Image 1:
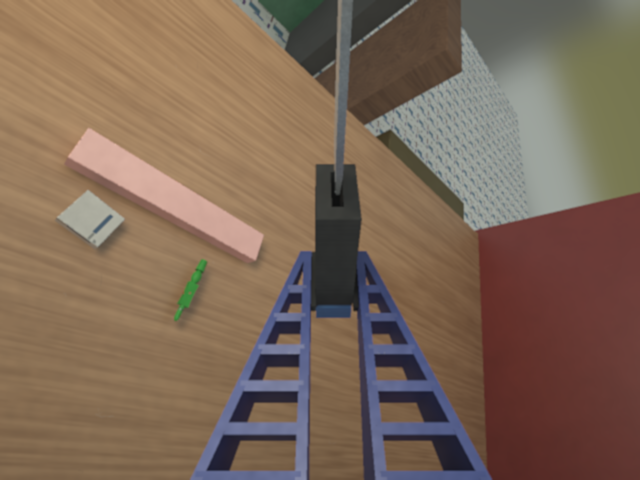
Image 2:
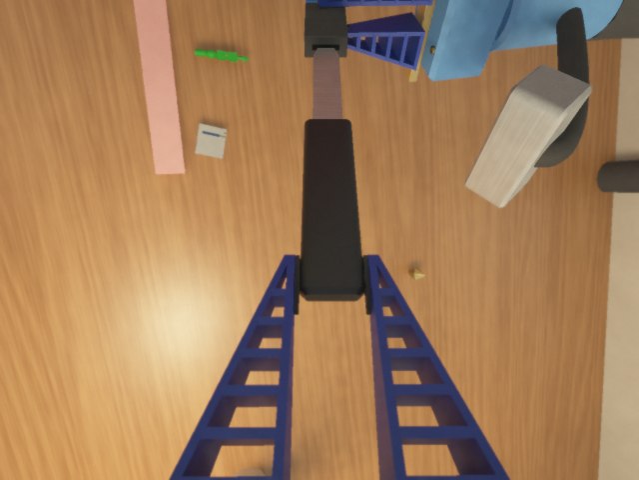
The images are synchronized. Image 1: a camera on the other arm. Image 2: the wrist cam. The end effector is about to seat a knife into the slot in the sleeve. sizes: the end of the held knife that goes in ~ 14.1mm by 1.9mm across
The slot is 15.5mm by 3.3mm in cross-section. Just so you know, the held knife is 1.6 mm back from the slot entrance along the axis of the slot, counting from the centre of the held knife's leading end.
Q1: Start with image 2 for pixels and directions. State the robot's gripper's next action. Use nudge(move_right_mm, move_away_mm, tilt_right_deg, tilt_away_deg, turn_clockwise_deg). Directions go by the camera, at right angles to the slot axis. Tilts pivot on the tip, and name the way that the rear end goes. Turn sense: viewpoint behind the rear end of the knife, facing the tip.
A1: nudge(0.0, 0.0, 0, 0, 0)
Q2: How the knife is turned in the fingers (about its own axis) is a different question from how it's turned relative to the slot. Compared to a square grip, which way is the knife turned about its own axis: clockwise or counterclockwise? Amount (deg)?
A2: 0.0°
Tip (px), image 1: (337, 183)
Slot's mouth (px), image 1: (336, 188)
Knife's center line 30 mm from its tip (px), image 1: (341, 71)
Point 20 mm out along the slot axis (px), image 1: (339, 121)
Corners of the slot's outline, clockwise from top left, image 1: (330, 171), (341, 171), (344, 207), (331, 207)
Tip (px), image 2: (325, 48)
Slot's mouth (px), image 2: (325, 47)
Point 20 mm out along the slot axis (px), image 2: (326, 67)
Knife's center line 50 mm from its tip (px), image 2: (327, 105)
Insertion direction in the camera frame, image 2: [0.00, -0.84, 0.55]
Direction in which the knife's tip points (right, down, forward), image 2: [0.00, -0.84, 0.55]
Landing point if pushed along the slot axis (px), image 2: (325, 47)
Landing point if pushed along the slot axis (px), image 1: (336, 188)
